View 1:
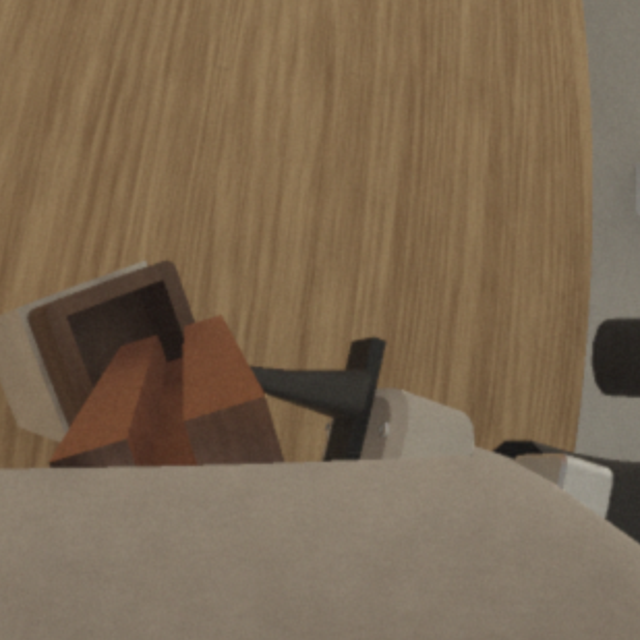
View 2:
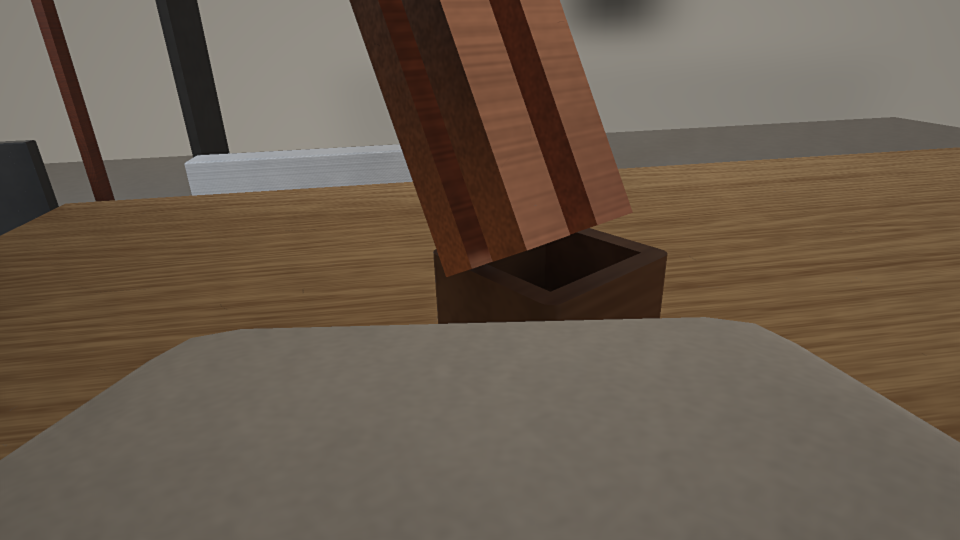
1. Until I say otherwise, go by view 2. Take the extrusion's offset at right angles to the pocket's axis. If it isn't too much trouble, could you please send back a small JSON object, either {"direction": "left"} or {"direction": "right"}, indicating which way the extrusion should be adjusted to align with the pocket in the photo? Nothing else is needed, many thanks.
{"direction": "right"}
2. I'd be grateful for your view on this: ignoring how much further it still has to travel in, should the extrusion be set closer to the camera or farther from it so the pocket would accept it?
farther
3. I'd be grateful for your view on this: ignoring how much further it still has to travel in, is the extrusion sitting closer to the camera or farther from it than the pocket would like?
closer
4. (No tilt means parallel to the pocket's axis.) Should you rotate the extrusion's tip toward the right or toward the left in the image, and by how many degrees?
Toward the left, 20.0°
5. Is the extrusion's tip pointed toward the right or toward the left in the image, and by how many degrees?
Toward the right, 20.0°
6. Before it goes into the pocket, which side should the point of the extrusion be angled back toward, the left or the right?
It should be angled back toward the left.
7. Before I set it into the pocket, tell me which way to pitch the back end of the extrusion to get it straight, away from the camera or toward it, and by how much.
Toward the camera by 20.2°
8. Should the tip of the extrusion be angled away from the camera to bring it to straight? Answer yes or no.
yes
